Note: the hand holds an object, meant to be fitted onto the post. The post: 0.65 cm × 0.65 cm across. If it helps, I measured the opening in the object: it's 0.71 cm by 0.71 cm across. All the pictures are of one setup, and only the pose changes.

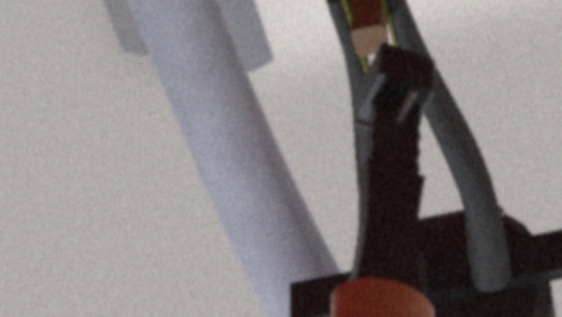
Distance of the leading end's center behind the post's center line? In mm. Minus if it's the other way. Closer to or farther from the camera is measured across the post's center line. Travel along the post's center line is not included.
0.5
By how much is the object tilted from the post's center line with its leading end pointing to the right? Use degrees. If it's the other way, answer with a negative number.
6

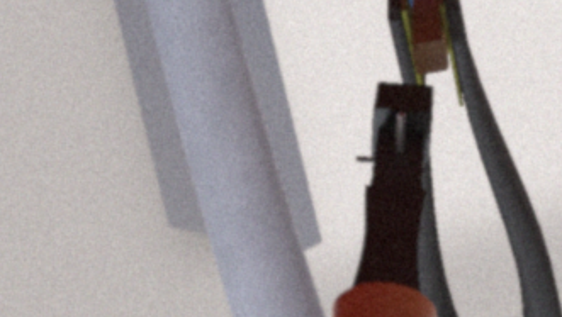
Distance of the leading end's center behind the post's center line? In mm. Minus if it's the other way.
7.6
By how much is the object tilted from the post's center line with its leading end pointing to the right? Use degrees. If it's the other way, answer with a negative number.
3

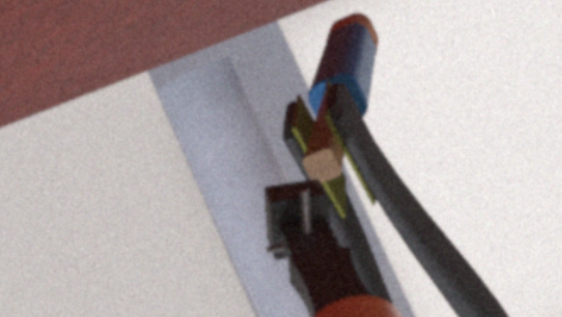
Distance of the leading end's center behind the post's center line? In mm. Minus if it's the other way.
2.8
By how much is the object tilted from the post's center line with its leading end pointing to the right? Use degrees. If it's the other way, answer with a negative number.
-15

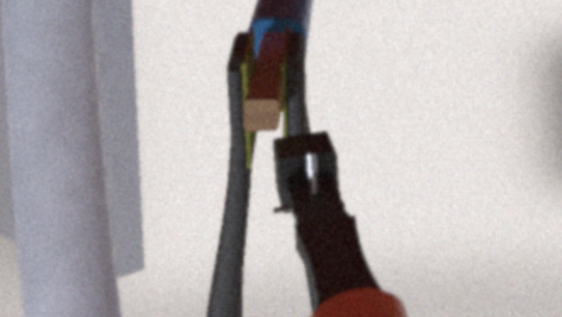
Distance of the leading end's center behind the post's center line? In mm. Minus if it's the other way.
7.0
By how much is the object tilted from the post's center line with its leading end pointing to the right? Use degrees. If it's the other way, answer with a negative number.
-11

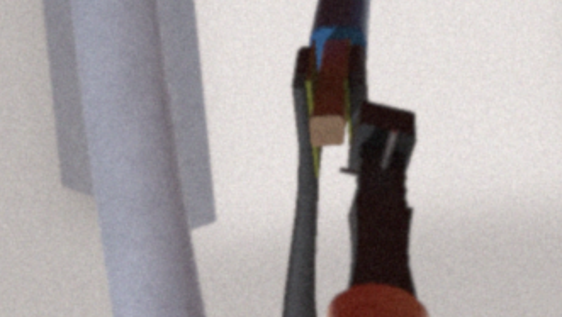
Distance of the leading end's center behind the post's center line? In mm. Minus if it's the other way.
-3.3
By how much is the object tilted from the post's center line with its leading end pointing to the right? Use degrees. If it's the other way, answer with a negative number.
0

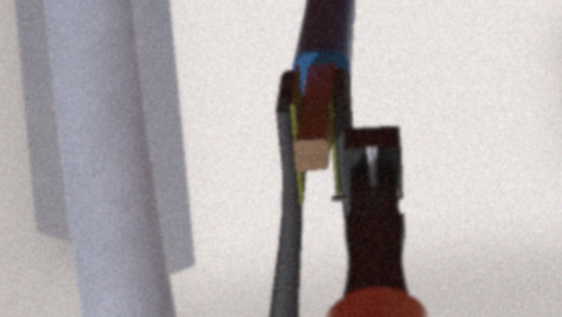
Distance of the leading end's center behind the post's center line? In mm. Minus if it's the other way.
-1.8
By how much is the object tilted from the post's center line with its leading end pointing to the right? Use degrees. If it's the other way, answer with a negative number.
0

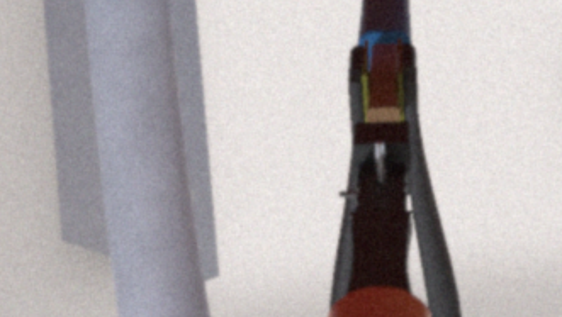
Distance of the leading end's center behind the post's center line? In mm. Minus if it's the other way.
0.0
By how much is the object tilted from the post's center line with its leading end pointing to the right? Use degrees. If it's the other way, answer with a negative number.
0

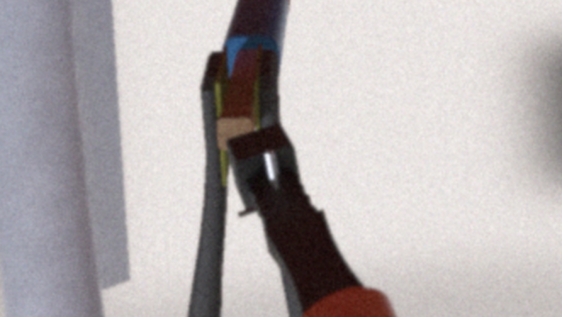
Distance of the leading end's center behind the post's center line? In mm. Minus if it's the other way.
0.3
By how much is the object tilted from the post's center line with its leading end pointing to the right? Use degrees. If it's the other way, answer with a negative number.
-17
